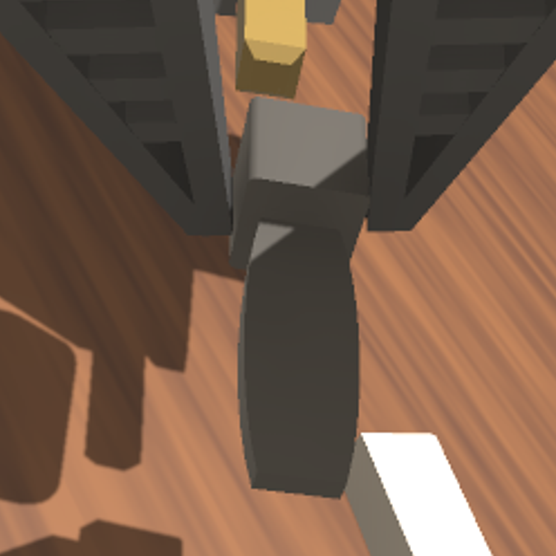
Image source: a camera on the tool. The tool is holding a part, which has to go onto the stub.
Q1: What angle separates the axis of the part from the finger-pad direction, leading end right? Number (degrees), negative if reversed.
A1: 1
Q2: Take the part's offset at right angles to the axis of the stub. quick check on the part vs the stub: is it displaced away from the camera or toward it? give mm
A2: away from the camera, 1 mm
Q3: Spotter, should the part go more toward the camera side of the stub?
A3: Yes
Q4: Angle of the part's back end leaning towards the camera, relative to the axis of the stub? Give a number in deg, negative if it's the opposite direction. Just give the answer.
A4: -1
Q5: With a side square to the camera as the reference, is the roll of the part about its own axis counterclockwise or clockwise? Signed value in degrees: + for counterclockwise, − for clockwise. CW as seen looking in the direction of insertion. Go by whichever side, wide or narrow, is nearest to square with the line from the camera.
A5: -12
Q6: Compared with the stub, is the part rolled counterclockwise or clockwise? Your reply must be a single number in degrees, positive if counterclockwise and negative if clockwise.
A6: -1
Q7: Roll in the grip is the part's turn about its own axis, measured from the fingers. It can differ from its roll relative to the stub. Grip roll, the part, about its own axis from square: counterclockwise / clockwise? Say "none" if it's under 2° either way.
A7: Clockwise
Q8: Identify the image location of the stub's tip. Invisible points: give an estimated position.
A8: (269, 77)
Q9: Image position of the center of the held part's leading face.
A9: (297, 150)
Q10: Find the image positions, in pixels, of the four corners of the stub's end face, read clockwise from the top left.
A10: (255, 59), (291, 65), (284, 95), (249, 89)
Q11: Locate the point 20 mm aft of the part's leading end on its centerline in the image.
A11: (298, 291)
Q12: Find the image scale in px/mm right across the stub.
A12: 9.4
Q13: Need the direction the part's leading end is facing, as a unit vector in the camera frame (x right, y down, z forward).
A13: [0.00, -0.82, 0.57]
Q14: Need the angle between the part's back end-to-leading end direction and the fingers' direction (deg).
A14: 68
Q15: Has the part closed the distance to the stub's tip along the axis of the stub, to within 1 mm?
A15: No
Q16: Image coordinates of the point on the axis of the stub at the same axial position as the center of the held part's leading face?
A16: (269, 142)
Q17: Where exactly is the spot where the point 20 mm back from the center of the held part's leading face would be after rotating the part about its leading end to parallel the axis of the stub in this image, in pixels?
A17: (299, 289)
